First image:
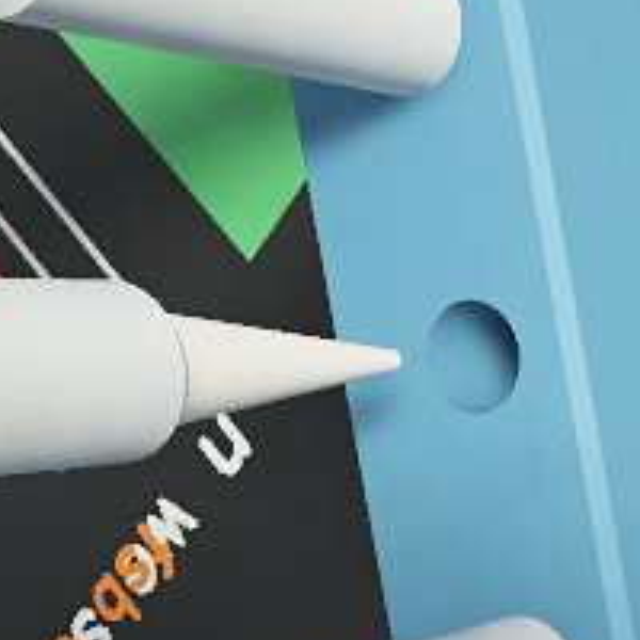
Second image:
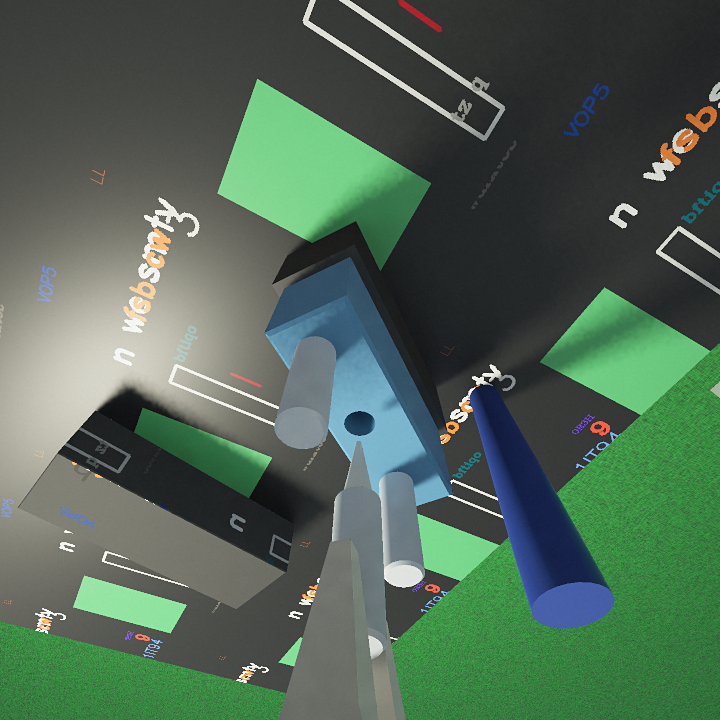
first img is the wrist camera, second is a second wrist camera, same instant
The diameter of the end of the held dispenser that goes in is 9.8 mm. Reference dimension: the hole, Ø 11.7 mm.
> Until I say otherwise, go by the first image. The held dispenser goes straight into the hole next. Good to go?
Yes. It's lined up and straight, so guide it straight in.
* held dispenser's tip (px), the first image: (392, 360)
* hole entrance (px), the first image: (472, 357)
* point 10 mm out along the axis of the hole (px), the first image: (395, 360)
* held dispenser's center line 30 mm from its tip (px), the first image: (71, 373)
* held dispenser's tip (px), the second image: (358, 443)
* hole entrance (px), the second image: (359, 423)
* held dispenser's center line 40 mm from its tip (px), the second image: (357, 542)
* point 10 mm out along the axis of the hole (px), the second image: (359, 441)
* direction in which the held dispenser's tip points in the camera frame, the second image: [0.01, -0.50, 0.87]
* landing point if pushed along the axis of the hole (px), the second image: (359, 423)
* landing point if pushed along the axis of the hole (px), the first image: (475, 357)
